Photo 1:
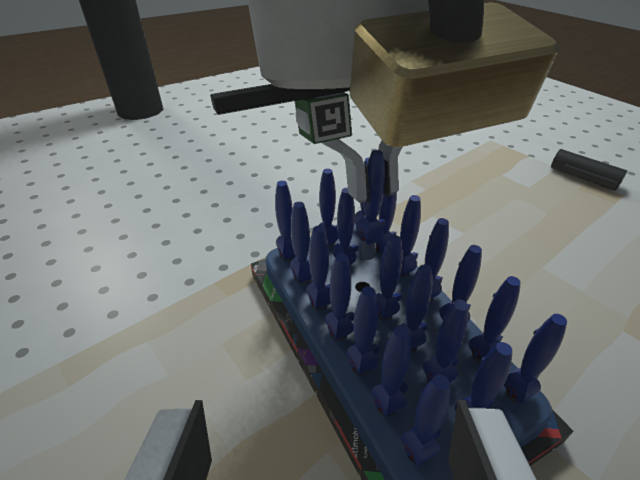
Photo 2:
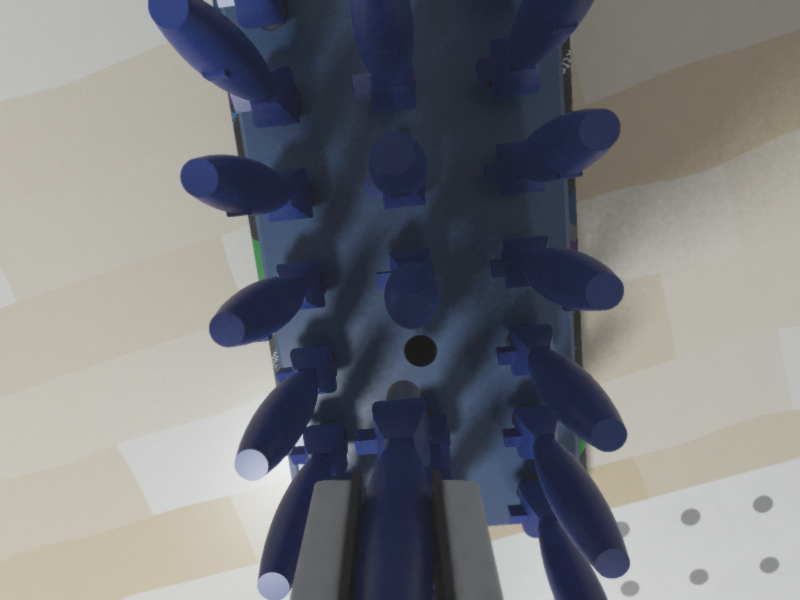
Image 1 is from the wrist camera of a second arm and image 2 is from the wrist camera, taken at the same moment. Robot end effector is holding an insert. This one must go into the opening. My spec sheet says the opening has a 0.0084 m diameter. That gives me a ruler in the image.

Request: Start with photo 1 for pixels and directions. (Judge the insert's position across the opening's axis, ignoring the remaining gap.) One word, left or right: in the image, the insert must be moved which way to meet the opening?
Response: left

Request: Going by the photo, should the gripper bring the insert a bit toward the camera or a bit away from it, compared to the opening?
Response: A bit toward the camera, 6 mm.

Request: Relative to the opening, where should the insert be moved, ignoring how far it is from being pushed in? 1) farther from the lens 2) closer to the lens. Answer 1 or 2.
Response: 2
